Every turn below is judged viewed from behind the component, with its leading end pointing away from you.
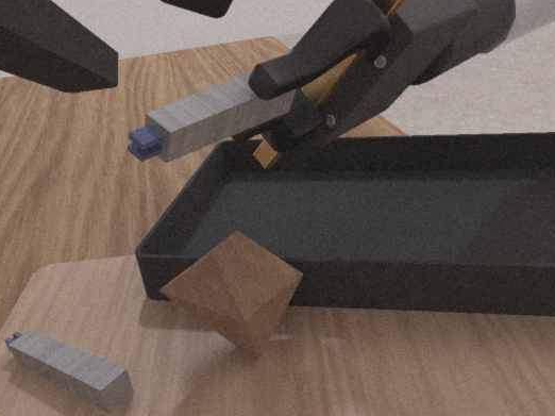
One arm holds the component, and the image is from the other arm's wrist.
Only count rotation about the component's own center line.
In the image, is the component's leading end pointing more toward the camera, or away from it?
toward

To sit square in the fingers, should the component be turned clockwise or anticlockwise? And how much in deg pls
anticlockwise, 17°
